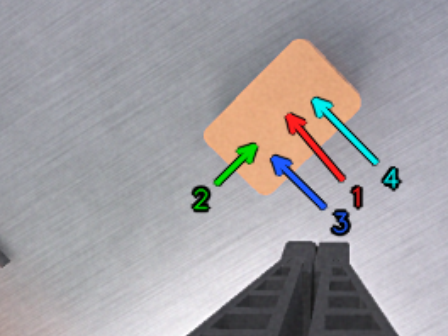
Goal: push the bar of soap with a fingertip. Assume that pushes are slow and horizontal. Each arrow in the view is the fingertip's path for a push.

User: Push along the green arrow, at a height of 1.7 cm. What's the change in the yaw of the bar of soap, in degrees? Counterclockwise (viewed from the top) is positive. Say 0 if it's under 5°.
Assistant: 0
